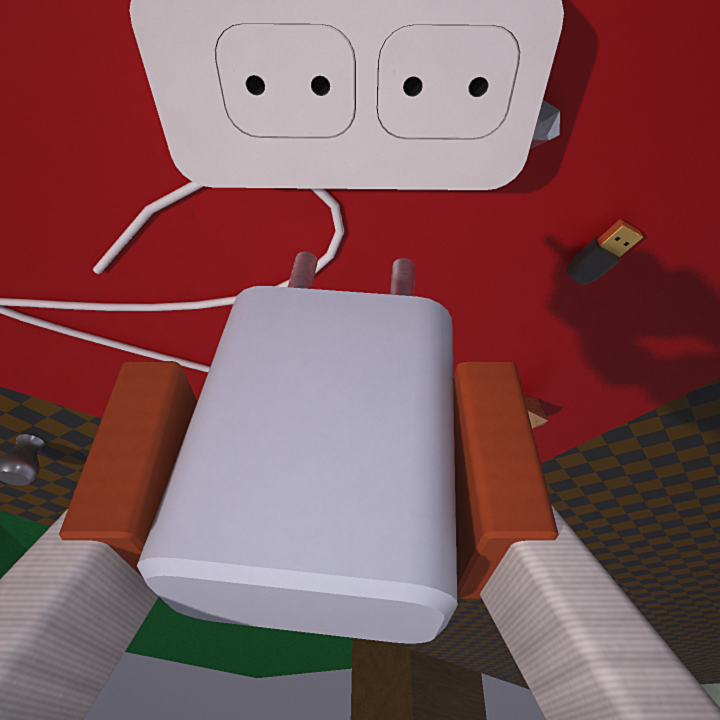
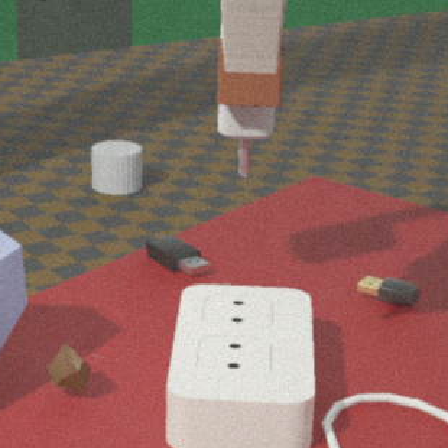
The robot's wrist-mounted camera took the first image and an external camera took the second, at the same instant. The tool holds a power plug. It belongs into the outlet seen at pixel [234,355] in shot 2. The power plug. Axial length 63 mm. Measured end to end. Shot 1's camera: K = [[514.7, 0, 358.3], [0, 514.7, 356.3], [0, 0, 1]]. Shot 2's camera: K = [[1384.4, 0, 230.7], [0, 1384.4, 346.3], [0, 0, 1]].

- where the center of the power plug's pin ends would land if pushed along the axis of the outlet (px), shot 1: (361, 87)
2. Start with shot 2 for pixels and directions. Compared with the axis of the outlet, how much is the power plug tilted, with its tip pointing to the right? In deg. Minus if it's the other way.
0
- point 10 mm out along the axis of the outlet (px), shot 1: (284, 101)
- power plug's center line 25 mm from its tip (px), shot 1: (339, 360)
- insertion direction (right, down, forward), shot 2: [-0.04, 0.90, 0.44]
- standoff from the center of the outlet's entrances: 77.8 mm
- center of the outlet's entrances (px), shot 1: (287, 85)
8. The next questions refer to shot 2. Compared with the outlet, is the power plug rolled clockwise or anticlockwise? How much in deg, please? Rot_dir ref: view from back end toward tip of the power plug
0°
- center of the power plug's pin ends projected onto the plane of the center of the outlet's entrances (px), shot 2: (237, 334)
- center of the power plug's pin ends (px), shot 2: (244, 165)
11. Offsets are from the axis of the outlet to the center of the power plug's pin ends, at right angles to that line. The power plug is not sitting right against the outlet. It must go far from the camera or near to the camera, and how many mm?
Near to the camera, by 21.3 mm.
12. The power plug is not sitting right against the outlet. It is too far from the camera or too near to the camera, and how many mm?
Too far from the camera, by 21.3 mm.
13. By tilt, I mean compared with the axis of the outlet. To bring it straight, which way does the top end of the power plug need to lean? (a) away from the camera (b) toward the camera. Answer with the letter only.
a
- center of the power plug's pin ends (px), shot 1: (355, 262)
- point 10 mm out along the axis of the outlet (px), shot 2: (235, 334)
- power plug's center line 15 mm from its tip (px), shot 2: (245, 131)
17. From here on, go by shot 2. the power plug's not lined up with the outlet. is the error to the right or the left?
to the right
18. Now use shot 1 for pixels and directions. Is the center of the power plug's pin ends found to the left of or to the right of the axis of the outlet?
right
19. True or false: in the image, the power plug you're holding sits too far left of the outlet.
False
